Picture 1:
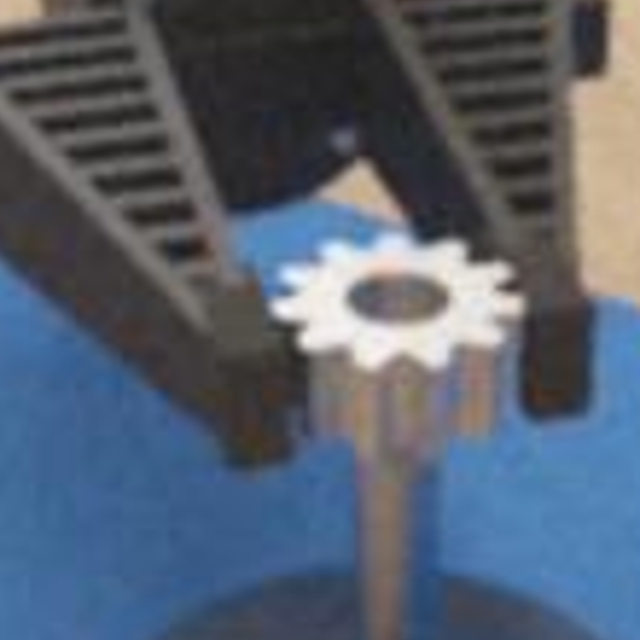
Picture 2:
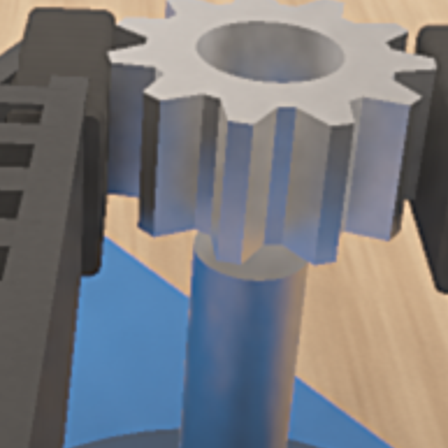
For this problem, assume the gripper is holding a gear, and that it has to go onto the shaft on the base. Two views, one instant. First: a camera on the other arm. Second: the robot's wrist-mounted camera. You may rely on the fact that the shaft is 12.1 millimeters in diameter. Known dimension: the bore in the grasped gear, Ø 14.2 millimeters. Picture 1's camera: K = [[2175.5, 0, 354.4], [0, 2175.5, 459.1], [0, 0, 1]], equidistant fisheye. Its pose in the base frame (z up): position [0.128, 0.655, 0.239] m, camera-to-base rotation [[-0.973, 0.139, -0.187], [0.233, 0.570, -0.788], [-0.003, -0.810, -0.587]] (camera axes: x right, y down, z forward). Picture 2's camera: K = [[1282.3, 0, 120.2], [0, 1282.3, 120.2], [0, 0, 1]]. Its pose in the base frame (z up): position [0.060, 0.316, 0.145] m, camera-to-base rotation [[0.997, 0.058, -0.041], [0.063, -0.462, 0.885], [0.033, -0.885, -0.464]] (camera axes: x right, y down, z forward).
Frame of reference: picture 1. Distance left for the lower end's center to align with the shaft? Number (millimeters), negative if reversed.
0
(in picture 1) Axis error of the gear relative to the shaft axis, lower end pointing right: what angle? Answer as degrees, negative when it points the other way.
0
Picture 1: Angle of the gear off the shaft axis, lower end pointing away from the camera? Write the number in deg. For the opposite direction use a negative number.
0
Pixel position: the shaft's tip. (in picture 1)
(396, 443)
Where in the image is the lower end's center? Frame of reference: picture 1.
(396, 392)
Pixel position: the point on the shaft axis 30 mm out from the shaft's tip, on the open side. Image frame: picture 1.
(398, 246)
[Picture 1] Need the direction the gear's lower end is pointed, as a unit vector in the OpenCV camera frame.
[0.00, 0.81, 0.59]
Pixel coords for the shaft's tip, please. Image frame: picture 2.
(251, 247)
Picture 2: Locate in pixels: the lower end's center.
(257, 179)
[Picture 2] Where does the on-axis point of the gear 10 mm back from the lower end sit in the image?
(266, 91)
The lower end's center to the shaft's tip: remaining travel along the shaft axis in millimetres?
8 mm
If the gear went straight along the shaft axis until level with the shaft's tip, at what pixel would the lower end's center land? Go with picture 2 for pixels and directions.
(251, 247)
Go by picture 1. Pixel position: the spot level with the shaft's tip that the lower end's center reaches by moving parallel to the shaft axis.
(396, 443)
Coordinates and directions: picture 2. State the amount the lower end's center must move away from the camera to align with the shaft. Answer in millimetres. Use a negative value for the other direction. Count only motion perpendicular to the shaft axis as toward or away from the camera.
0
